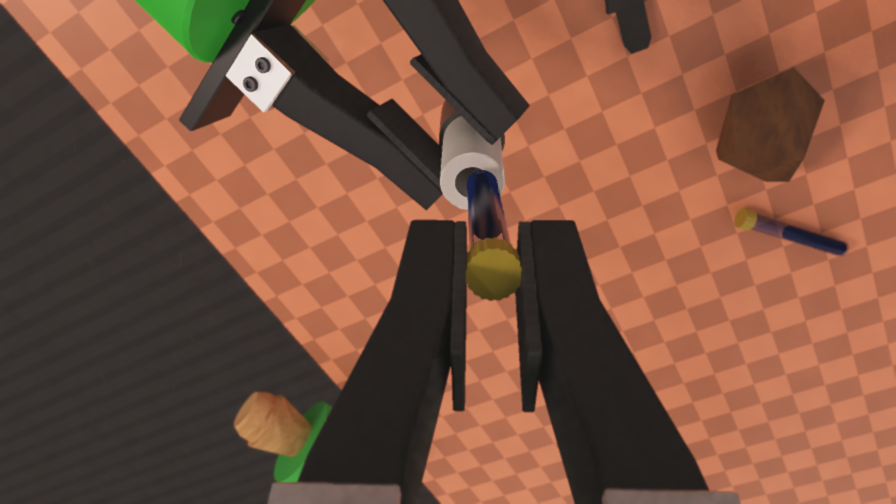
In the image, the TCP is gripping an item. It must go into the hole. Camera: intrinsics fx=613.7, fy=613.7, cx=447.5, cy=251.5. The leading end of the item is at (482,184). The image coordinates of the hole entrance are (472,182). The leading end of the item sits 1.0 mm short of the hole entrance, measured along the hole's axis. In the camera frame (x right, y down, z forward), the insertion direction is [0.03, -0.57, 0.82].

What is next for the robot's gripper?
Swing the item's rear end 12.1° away from the camera, pivoting on its leading end. Shift the item 2.8 mm left. Then push it straight in.
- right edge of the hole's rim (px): (490,182)
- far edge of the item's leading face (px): (482,197)
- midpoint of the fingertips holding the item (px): (491,252)
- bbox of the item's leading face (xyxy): [468, 170, 496, 197]
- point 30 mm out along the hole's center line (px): (473,240)
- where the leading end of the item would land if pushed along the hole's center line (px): (482,182)
